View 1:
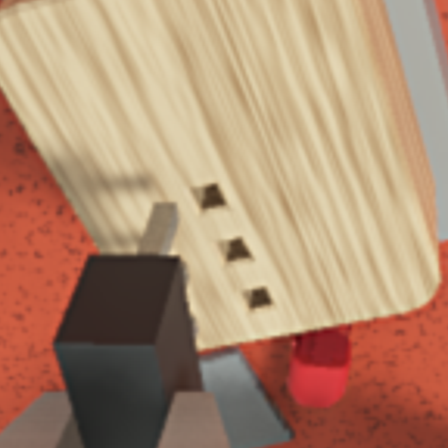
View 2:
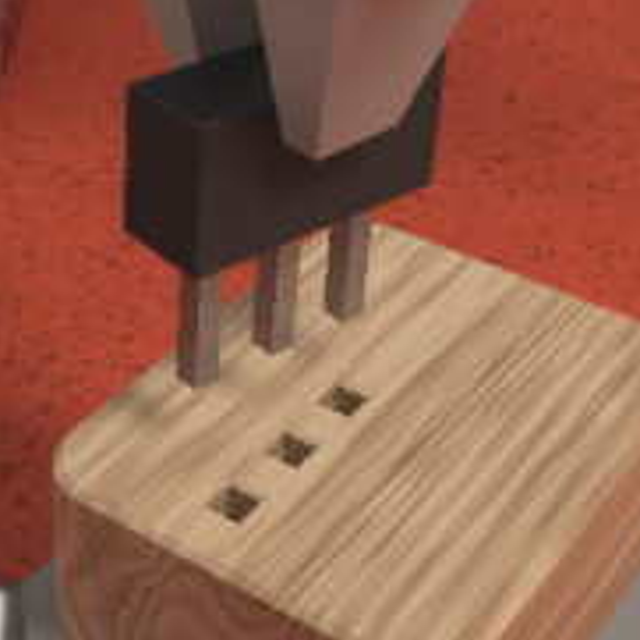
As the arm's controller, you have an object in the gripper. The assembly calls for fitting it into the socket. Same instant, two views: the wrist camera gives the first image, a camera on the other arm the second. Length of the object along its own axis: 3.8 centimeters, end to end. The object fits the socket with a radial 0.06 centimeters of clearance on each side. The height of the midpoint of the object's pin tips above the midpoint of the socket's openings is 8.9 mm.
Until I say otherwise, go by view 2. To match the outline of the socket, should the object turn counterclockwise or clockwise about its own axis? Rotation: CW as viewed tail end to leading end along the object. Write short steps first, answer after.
Across its leading end, its midline runs from [185, 383] to [353, 307]
Matched to the socket, that would run from [206, 396] to [331, 296]
So it's rolled about 15° clockwise
Answer: counterclockwise
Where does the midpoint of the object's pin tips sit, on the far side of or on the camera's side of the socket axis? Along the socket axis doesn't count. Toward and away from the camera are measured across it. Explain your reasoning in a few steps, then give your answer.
View 2: leading end at [272, 344], socket at [289, 445]
View 1: leading end at [177, 269], socket at [233, 252]
Let g be the gap along the axis, d the offset away from view 2's camera, and s the offset to the right in view 2
s ≈ -2.7 mm
In view 2 it looks 12.0 mm out along the axis: 0.77 g + 0.64 d + 0.01 s = 12.0
In view 1 it looks 4.6 mm out along the axis: 0.66 g - 0.37 d - 0.66 s = 4.6
Solving: g = 8.8 mm, d = 8.2 mm
Answer: far side
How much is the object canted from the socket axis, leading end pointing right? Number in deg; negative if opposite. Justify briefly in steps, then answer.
Leading end at [272, 344]
20 mm back along its center line: [282, 202]
If it were straight, that would be at [278, 204]
The difference has a component of 3.4 px right
At about 8.53 px/mm, that's 3.4 / 8.53 = 0.4 mm
Its tail end leans asin(0.4 / 20) = 1° that way, so its leading end points left
Answer: -1
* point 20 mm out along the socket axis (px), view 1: [217, 332]
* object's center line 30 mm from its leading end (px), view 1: [140, 400]
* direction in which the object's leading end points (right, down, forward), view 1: [0.02, -0.66, 0.75]
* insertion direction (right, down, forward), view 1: [0.01, -0.69, 0.73]
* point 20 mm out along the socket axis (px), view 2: [297, 309]
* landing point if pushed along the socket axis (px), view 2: [269, 401]
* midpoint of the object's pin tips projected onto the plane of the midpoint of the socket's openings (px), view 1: [186, 236]
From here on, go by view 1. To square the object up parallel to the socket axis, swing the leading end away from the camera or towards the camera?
towards
